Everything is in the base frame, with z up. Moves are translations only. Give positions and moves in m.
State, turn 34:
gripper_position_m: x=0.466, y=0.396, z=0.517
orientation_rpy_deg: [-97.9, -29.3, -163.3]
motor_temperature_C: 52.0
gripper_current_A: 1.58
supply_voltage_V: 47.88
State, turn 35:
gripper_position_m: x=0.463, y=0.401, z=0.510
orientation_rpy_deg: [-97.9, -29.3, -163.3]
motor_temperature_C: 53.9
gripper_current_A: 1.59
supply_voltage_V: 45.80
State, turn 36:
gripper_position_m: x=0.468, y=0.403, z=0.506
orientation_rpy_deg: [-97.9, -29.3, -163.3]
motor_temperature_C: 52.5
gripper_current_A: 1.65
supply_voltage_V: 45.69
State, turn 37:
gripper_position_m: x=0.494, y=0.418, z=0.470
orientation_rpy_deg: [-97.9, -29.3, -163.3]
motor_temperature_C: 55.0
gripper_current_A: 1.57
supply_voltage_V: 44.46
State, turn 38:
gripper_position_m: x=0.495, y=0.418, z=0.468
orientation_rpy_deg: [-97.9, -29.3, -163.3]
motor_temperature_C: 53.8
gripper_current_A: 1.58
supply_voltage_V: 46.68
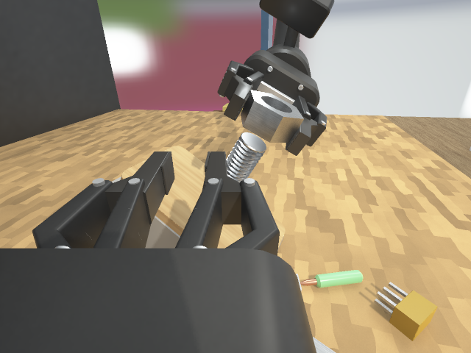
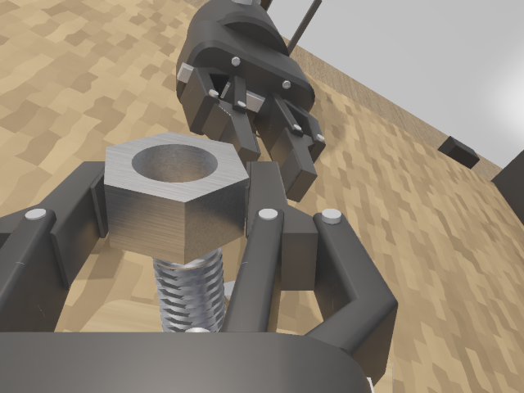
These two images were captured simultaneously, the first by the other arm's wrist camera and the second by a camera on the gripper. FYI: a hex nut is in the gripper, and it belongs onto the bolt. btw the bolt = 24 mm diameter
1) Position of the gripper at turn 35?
x=0.463, y=0.401, z=0.510
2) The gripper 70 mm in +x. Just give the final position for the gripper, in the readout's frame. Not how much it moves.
x=0.565, y=0.418, z=0.468
